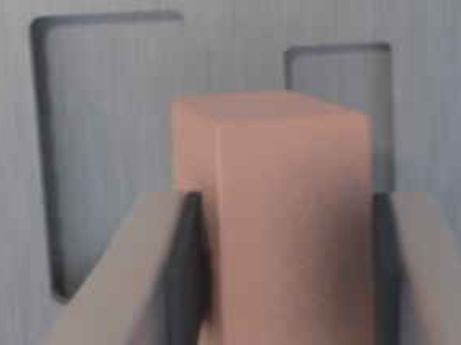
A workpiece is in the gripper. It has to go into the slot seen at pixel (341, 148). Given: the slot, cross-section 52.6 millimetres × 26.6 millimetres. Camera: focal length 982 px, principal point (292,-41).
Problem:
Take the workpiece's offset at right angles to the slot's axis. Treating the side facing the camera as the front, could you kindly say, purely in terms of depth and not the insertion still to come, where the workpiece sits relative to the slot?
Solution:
In front of it

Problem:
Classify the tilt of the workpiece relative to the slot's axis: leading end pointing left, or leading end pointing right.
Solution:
Left

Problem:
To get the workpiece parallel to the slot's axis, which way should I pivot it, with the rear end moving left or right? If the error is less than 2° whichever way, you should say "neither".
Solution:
Left
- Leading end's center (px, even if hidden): (237,221)

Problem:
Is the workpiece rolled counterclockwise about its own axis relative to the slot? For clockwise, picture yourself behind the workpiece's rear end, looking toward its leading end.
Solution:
No

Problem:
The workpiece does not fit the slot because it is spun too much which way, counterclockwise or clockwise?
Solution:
clockwise
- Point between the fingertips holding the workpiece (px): (287,254)
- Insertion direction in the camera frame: [-0.05, -0.15, 0.99]
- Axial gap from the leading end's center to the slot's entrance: 43 mm

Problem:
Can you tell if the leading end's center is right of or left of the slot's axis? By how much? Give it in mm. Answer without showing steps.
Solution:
Left, 25 mm
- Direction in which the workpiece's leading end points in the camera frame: [-0.28, 0.04, 0.96]

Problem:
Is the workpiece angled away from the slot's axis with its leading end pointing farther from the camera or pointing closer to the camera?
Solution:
Farther

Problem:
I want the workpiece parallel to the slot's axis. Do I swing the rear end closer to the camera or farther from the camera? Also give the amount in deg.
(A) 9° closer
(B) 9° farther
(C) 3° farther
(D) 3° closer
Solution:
B
